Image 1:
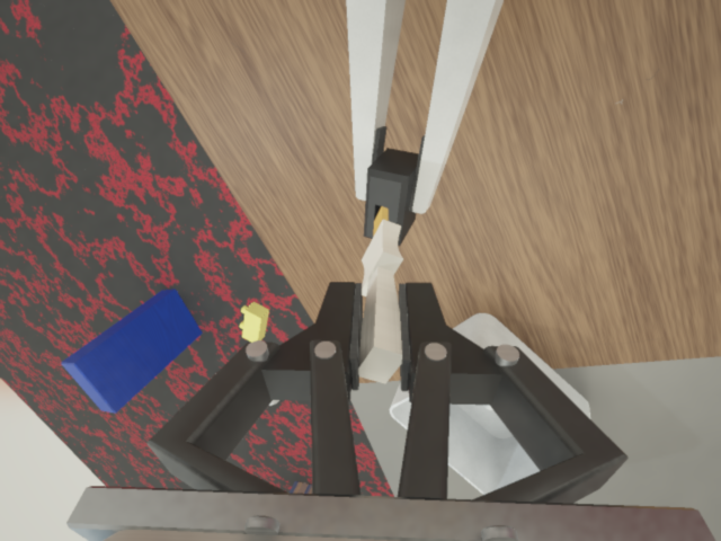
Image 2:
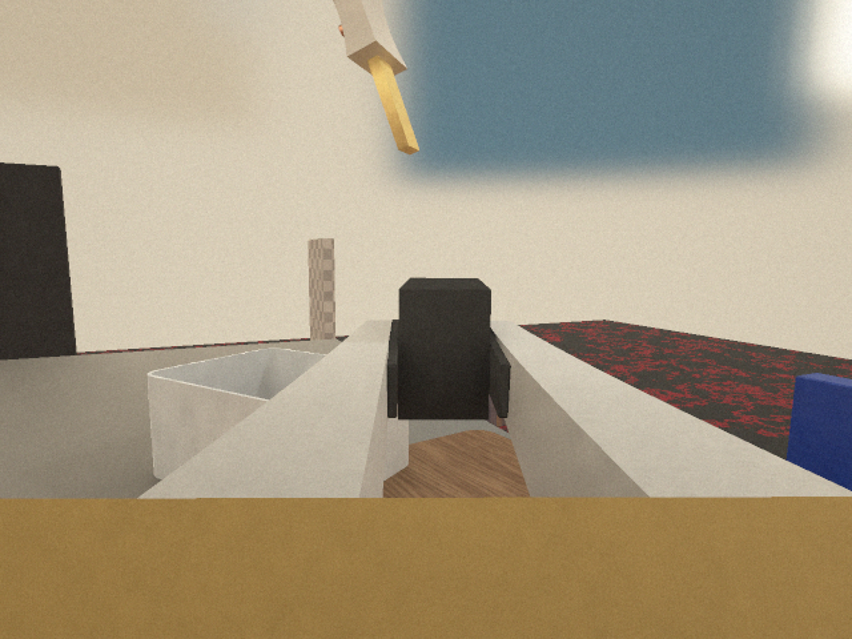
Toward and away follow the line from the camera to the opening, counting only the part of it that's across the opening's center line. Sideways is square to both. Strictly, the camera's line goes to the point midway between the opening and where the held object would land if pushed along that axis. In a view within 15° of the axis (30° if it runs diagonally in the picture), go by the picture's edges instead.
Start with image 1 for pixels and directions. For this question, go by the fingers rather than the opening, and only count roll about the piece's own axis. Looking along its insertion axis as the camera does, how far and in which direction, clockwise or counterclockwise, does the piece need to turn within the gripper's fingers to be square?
It needs to turn 24° counterclockwise in the fingers.
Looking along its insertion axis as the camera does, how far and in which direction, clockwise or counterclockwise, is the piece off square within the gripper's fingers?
It's 24° clockwise off square in the fingers.
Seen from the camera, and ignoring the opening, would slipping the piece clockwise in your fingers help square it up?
No
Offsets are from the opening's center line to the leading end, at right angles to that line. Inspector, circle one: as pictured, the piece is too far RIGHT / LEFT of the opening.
Right
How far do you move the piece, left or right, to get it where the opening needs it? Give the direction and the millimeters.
1.4 mm left
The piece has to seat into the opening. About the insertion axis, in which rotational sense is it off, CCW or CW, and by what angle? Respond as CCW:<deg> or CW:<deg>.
CW:20
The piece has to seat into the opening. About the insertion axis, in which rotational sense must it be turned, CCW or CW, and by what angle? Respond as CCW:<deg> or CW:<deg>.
CCW:20
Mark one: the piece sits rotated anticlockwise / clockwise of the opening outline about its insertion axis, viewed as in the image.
clockwise
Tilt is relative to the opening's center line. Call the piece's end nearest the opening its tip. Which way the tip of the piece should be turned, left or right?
It should be turned to the right.
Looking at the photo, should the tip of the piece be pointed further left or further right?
It should be pointed further right.
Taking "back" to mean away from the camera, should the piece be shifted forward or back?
back
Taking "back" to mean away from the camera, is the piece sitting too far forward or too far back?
too far forward
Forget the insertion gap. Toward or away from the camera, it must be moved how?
Away from the camera
